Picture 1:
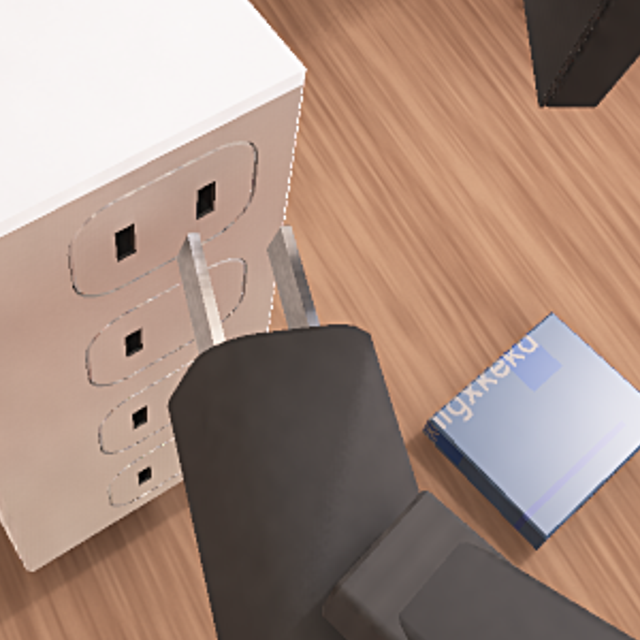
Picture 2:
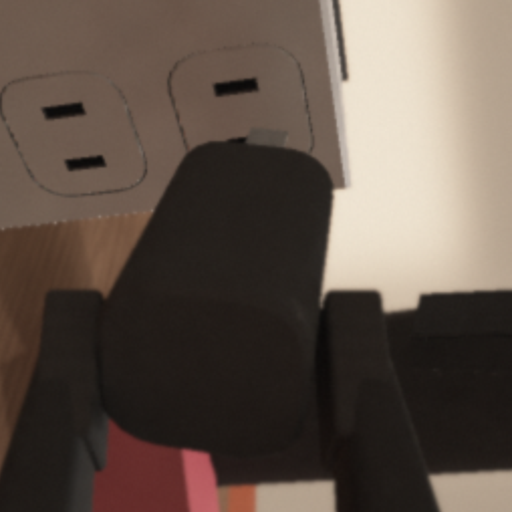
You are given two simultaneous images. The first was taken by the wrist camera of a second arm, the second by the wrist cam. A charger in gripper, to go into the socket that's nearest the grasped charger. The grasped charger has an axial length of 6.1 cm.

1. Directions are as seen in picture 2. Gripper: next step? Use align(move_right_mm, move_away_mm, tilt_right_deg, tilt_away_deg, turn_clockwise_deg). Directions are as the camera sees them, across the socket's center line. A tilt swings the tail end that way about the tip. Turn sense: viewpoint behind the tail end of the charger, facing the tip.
align(-4.6, -4.1, 7, 18, -12)
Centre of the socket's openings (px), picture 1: [166, 221]
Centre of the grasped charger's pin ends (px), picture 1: [233, 239]
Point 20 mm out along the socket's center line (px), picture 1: [247, 336]
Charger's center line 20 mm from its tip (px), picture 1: [270, 382]
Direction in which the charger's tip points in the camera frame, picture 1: [-0.22, -0.85, 0.47]
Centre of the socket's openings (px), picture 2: [242, 115]
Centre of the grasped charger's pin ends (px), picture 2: [267, 166]
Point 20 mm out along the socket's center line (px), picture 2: [239, 193]
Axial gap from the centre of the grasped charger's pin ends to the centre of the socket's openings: 8.7 mm
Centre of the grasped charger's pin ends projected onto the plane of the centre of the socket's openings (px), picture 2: [267, 134]
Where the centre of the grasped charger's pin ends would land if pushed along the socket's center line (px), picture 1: [197, 190]
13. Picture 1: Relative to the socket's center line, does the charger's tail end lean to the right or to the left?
Left
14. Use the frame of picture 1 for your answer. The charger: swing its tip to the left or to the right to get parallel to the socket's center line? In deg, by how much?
20° left
